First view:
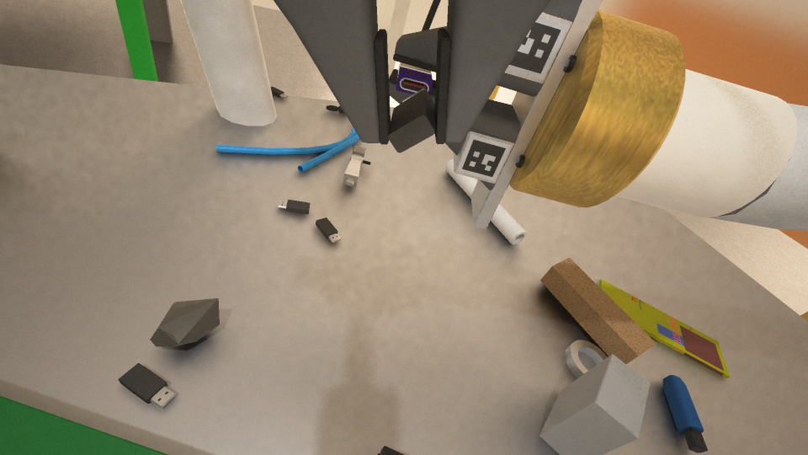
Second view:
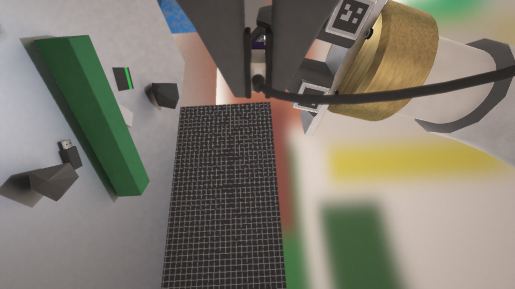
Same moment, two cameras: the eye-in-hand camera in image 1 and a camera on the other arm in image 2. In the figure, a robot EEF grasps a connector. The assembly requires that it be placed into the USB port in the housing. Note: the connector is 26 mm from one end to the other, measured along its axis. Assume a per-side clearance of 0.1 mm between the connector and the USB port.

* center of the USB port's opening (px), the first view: x=414, y=86
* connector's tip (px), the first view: x=414, y=98
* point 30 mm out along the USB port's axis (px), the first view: x=414, y=123
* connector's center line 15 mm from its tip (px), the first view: x=412, y=117
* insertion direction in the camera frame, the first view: [0.02, -0.64, 0.77]
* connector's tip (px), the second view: x=258, y=45
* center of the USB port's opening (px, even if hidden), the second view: x=258, y=55
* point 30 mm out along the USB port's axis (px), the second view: x=258, y=34
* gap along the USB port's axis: 12.0 mm
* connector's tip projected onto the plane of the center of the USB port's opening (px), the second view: x=258, y=55
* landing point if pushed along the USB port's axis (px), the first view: x=414, y=85
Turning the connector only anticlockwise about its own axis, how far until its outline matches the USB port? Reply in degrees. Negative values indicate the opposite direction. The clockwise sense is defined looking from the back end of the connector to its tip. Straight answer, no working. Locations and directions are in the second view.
-45
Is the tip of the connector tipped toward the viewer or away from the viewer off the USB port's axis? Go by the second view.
toward
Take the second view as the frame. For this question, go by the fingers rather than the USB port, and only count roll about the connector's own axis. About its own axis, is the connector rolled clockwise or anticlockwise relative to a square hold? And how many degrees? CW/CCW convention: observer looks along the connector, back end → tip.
31° anticlockwise
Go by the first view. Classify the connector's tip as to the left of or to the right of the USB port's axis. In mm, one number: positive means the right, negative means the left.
0.1
